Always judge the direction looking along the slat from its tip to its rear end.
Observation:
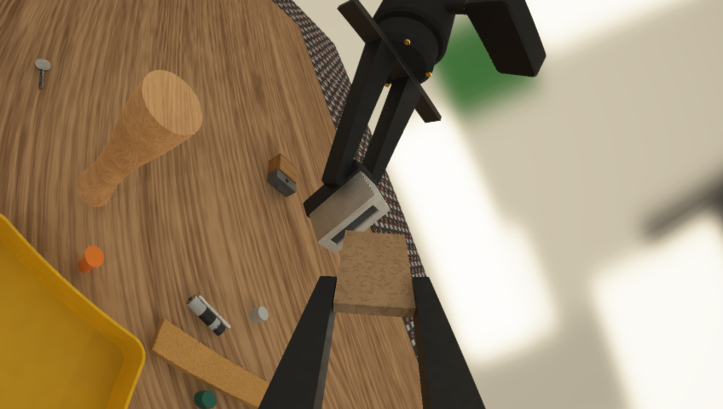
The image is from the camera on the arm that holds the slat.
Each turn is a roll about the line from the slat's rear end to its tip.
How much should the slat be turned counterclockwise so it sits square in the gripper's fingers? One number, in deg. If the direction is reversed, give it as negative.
-5
